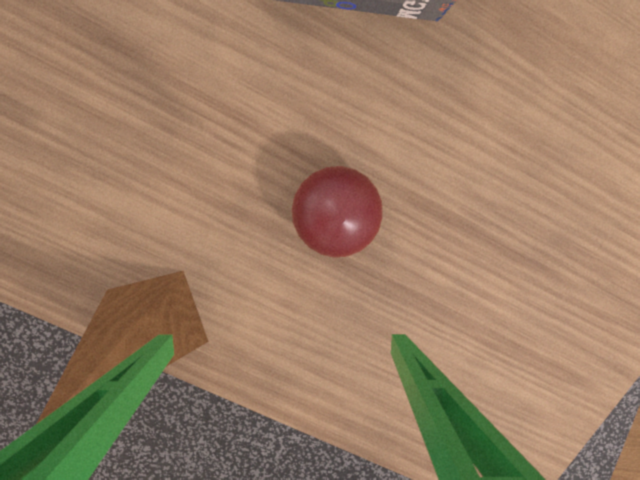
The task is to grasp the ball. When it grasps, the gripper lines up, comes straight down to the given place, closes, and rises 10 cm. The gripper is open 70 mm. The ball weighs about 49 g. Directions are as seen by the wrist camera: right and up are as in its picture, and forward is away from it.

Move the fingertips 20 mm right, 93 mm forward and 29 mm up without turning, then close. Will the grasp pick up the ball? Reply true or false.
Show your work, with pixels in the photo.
Open fingertips: (274, 246) and (393, 247)
Their height above the table: 34 mm
Way in: clear.
The fingers overlap it by 14 mm from their tips.
They meet a corner or a slope.
That's too steep for friction to hold.
Answer: false
